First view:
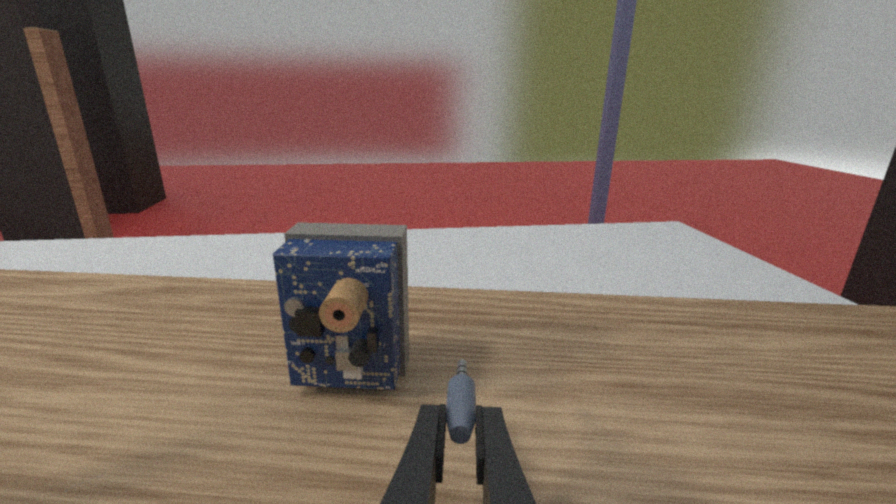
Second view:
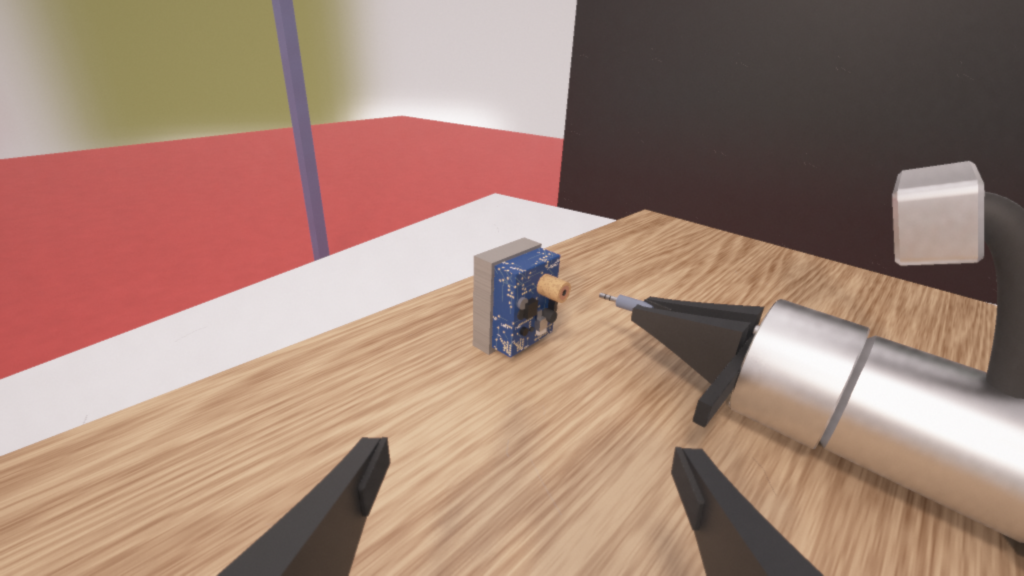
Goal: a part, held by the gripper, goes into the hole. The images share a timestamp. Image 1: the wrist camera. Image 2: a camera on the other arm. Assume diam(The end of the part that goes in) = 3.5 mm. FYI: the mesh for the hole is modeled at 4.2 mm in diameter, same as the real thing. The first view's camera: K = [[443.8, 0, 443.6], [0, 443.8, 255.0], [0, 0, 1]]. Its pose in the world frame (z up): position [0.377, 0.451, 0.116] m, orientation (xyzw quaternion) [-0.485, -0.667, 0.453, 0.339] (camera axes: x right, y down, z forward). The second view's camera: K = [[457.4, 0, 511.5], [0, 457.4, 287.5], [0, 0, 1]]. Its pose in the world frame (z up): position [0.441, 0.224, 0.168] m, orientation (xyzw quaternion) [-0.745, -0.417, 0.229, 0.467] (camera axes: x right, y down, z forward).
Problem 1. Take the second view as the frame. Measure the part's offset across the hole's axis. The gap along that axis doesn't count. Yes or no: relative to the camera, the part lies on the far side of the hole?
Yes
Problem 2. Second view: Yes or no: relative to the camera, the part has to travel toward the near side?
Yes
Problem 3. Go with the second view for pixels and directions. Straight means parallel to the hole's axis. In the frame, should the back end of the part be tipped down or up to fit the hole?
down
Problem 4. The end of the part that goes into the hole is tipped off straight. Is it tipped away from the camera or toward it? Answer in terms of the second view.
away
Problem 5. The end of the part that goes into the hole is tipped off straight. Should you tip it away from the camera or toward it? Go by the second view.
toward
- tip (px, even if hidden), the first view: (462, 363)
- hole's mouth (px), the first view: (338, 315)
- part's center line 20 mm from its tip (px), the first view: (461, 398)
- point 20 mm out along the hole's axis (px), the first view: (319, 349)
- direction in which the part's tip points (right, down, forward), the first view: [0.06, -0.26, 0.96]
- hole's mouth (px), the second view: (564, 292)
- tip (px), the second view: (599, 295)
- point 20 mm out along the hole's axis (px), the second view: (593, 305)
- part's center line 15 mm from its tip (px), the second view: (620, 301)
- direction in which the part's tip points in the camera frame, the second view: [-0.74, -0.25, 0.63]
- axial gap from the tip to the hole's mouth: 1.1 mm
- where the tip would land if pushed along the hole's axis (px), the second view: (598, 294)
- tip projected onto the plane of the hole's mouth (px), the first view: (462, 361)
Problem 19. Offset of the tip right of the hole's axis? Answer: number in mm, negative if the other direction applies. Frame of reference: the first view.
42.8
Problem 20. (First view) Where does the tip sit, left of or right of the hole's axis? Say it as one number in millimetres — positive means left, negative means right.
-42.8
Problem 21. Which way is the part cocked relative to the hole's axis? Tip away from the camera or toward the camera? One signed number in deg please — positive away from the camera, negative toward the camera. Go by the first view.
6
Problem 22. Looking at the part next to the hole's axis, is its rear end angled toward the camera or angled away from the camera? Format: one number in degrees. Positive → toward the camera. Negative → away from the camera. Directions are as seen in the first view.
6
